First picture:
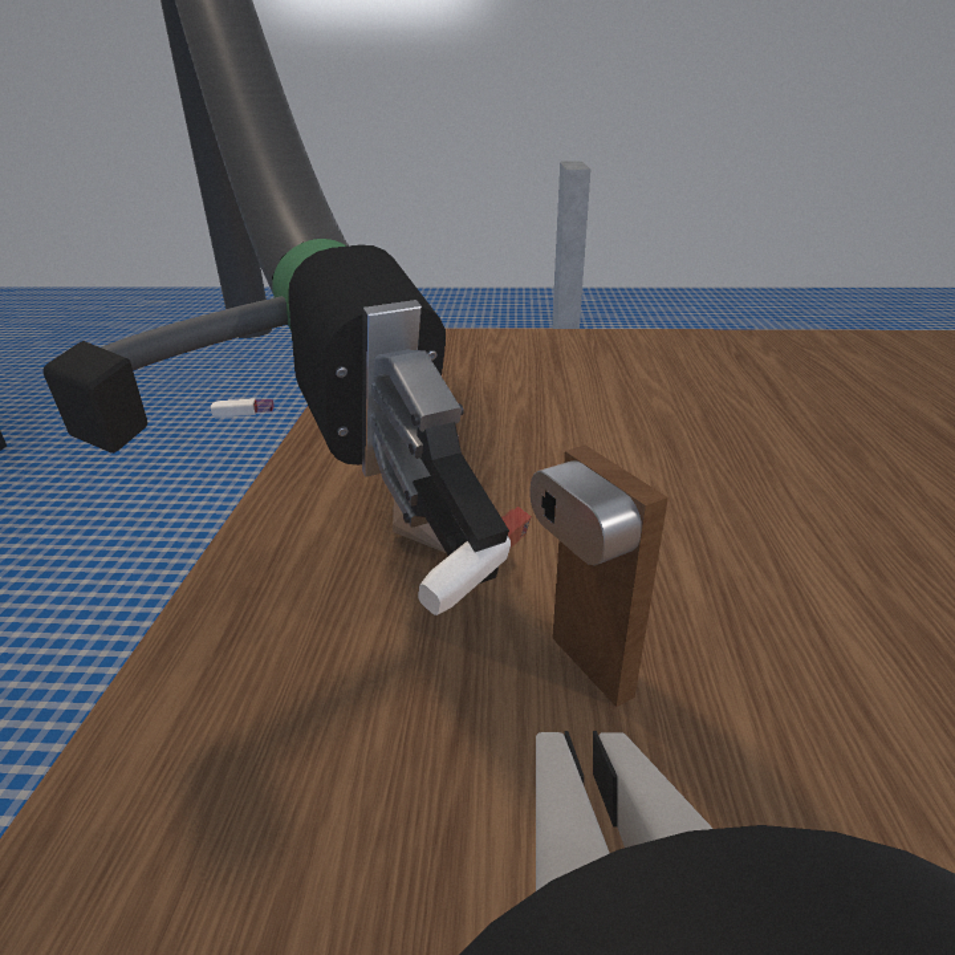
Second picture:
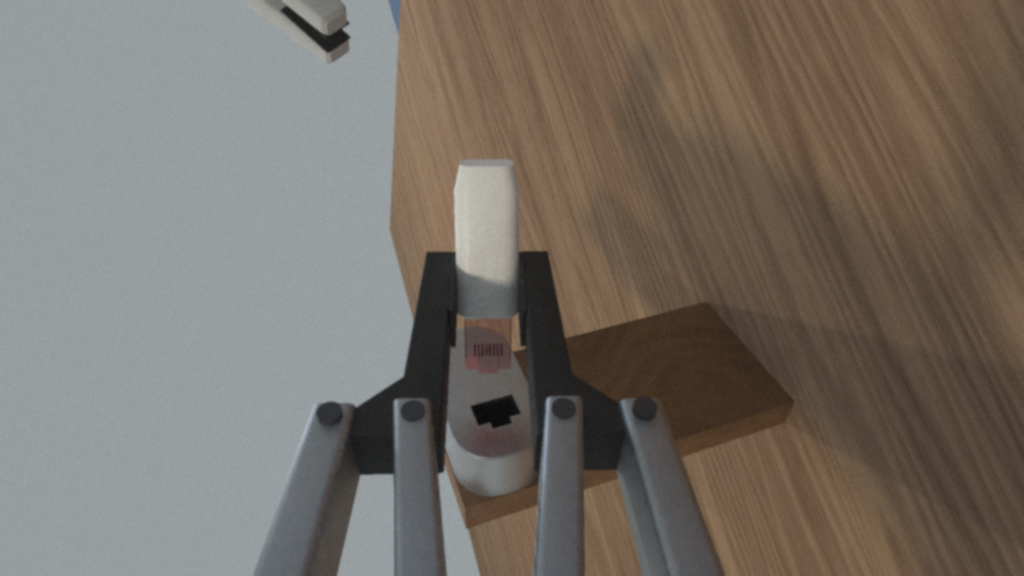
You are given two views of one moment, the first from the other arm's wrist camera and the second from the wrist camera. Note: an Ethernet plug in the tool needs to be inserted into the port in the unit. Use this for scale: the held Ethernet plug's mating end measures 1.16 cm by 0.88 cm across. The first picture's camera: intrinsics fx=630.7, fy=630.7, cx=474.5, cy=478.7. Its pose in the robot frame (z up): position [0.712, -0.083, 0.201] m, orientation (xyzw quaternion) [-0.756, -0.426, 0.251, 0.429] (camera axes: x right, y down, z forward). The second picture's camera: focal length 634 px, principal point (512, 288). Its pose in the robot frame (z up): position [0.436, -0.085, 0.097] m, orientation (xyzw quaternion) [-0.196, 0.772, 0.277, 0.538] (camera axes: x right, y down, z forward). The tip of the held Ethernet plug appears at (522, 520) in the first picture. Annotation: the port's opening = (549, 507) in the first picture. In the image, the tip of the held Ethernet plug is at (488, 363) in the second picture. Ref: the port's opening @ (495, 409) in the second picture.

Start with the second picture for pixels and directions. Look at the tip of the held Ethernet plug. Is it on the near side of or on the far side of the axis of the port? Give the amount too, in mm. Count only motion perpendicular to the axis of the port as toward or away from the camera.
Far side, 2.9 mm

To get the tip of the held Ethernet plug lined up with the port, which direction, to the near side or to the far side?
Near side

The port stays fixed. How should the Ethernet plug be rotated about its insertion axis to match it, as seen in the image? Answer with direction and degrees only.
counterclockwise 18 degrees

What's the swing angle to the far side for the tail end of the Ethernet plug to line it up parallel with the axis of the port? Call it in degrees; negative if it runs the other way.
-20

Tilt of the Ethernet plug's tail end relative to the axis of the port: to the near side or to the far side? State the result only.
Far side

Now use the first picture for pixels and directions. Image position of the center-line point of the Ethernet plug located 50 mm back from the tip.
(432, 596)

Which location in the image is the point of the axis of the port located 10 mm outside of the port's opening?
(529, 514)

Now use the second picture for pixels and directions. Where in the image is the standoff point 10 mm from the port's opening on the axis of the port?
(495, 385)

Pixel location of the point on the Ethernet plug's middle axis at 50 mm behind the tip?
(486, 170)

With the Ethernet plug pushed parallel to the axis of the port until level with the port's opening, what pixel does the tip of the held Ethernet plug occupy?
(488, 401)

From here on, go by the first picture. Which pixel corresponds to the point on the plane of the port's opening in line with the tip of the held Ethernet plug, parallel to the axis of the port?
(554, 509)

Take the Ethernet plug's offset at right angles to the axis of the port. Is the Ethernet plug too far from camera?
No
